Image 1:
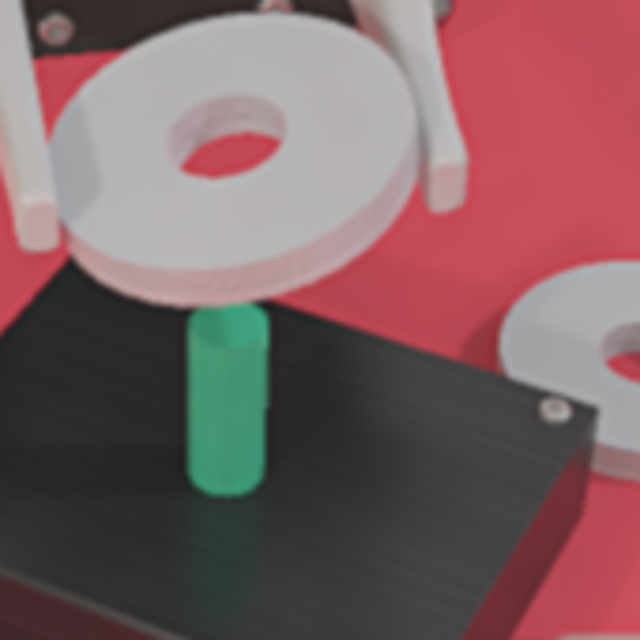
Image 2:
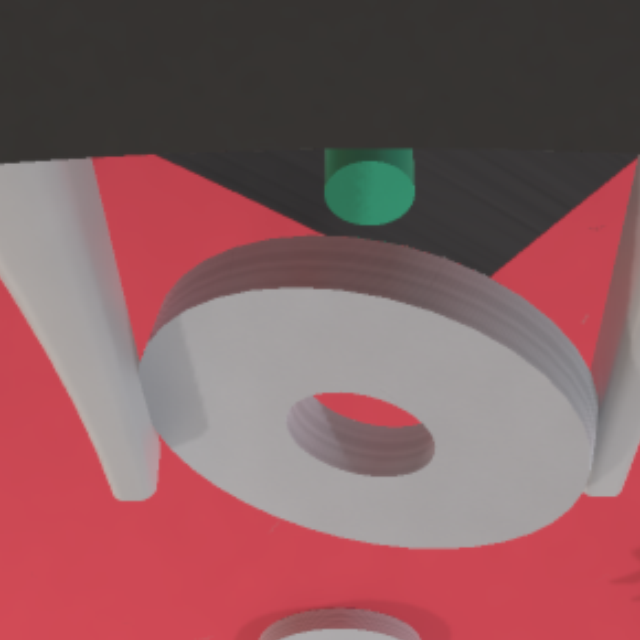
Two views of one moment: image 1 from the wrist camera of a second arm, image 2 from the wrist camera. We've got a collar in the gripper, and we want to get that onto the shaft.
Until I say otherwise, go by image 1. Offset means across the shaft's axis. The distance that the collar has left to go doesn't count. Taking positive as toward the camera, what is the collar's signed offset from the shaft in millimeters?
+2.0 mm
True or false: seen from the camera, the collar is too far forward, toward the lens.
True
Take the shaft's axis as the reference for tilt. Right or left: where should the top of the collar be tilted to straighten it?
right
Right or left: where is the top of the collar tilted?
left
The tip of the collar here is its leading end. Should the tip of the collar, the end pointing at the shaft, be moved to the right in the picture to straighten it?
No
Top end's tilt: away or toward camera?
toward
